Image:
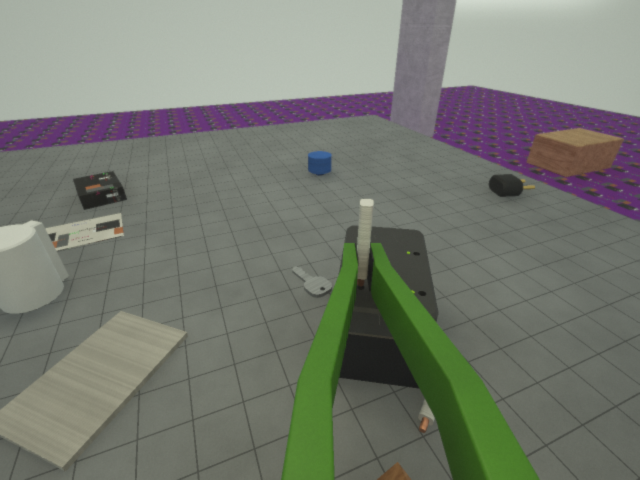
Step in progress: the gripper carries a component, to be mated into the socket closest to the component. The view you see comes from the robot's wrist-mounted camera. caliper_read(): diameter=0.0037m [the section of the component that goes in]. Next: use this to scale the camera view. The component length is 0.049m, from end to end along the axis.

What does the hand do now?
It's lined up and straight, so slide it straight in.
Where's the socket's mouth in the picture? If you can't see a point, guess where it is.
x=360, y=287
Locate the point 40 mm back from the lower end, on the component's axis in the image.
x=365, y=218
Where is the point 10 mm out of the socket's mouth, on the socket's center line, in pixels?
x=361, y=272
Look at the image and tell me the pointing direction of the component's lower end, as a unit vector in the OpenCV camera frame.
[0.01, 0.85, 0.53]
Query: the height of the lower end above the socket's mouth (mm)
2.0 mm
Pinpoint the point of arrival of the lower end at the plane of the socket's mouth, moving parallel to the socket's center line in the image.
x=360, y=287
